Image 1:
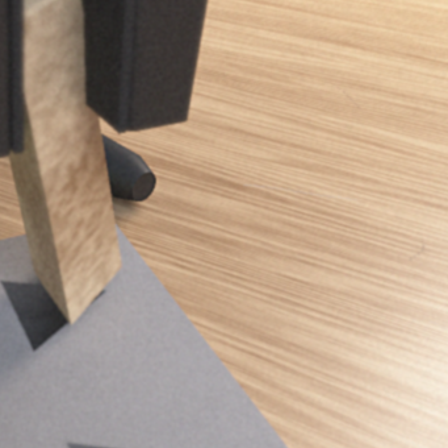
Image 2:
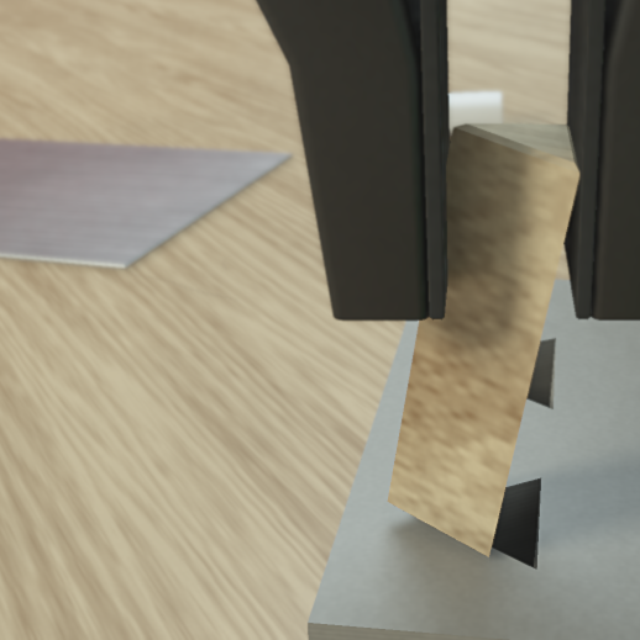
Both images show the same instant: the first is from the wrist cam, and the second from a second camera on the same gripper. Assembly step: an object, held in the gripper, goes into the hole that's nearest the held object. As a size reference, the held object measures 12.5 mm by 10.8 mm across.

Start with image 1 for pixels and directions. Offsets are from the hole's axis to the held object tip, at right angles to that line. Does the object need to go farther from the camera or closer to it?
Closer to the camera, by 2.4 mm.
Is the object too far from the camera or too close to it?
Too far from the camera, by 2.4 mm.
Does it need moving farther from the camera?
No.
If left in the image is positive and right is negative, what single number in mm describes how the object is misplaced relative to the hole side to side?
-4.0 mm
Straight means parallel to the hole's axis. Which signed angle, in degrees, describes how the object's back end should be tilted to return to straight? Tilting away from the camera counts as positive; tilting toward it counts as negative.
+2°
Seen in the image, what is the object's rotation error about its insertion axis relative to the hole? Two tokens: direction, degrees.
anticlockwise 4
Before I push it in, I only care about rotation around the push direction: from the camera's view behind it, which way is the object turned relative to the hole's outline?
Counterclockwise
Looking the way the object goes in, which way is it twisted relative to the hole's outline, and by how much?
Counterclockwise, 4°
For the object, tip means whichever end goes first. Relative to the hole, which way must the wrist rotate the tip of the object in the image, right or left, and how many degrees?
Left, 7 degrees
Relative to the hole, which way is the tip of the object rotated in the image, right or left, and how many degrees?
Right, 7 degrees
